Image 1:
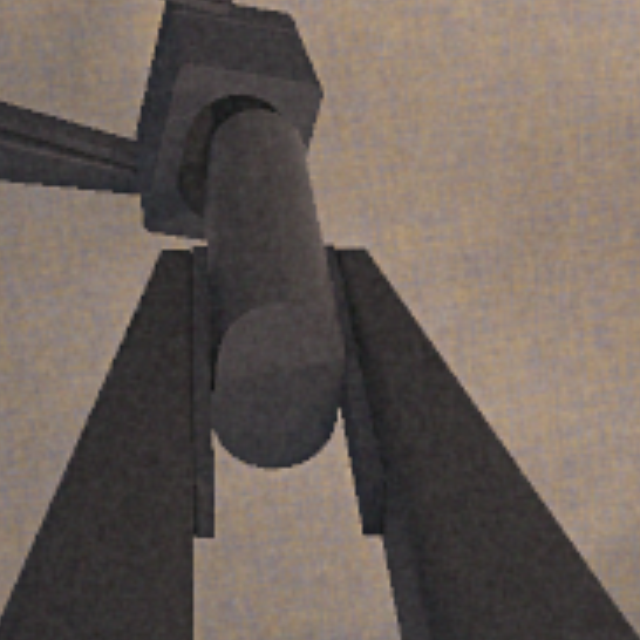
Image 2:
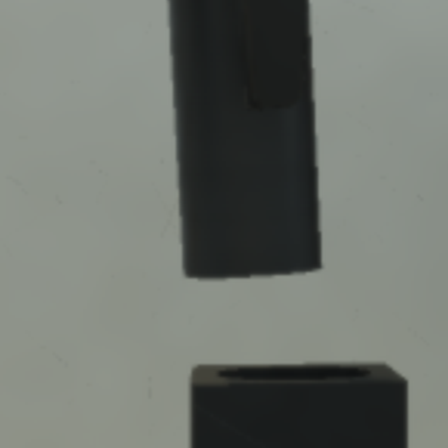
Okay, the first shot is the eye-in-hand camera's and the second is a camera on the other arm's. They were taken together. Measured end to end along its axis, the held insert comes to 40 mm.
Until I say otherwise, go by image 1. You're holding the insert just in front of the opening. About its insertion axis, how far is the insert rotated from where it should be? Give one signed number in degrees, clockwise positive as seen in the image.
-7°
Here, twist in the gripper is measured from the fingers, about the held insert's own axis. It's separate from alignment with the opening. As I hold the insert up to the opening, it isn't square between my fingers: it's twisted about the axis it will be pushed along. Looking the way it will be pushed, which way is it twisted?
Clockwise
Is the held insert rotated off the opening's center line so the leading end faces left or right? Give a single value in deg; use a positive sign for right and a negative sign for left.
4
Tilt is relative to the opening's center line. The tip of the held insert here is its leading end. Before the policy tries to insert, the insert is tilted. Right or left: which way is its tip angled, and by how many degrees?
Right, 4 degrees
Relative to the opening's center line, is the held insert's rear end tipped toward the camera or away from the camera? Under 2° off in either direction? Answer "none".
toward
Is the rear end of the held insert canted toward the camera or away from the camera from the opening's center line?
toward
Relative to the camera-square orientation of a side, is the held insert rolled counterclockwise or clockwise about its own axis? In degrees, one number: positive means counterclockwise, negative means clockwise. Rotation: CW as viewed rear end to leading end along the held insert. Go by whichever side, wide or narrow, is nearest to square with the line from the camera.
-12
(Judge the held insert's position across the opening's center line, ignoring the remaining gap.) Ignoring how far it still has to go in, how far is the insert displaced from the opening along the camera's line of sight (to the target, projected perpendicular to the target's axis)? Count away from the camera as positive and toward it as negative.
-4 mm
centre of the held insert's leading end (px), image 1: [254, 174]
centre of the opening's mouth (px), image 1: [232, 159]
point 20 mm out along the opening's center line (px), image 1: [253, 250]
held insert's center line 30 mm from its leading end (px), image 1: [270, 321]
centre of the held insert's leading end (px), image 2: [252, 270]
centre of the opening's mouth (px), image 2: [293, 372]
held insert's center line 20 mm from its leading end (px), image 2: [243, 95]
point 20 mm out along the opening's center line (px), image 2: [292, 197]
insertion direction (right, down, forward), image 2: [0.01, 1.00, -0.02]
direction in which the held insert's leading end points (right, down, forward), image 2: [0.05, 1.00, 0.08]
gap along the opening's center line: 12 mm
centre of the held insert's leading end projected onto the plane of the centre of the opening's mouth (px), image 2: [253, 373]
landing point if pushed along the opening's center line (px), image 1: [241, 126]
